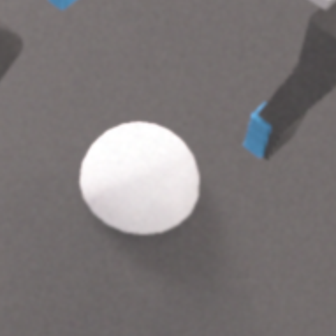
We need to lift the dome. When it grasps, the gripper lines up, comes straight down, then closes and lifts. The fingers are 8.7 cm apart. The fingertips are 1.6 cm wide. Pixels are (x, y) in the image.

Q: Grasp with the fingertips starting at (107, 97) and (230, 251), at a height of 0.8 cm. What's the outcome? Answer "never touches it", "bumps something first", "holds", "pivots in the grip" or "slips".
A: holds
